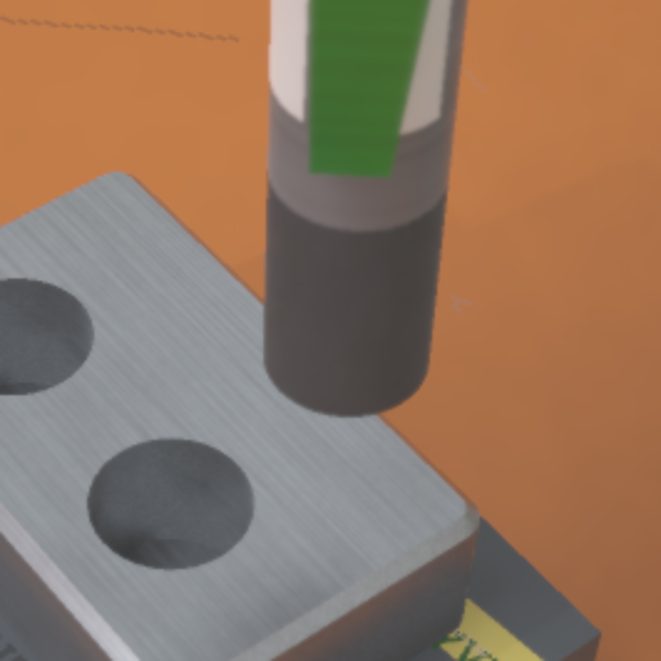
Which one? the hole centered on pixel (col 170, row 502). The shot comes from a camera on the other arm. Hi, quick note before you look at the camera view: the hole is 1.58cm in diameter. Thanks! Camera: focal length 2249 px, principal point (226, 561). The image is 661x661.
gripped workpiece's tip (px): (346, 359)
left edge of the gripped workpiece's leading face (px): (262, 356)
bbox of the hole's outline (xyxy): [87, 438, 254, 569]
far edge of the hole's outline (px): (175, 438)
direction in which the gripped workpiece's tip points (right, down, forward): [0.00, 0.62, 0.78]
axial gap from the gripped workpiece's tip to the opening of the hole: 22 mm
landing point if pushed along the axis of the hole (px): (332, 519)

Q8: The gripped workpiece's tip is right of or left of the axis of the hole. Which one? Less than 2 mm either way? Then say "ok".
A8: right

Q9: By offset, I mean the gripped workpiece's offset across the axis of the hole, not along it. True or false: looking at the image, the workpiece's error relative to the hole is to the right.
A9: True

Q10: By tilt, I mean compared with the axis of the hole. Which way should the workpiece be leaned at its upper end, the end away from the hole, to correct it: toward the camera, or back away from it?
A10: Toward the camera

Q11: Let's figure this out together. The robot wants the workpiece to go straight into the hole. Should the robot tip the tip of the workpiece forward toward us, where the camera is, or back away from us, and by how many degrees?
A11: Back away from us, 2 degrees.

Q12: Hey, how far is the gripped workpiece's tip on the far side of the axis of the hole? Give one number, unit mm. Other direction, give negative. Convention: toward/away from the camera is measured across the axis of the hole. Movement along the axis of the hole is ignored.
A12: -1

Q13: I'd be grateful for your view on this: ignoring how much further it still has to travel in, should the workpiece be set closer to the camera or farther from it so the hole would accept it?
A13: farther
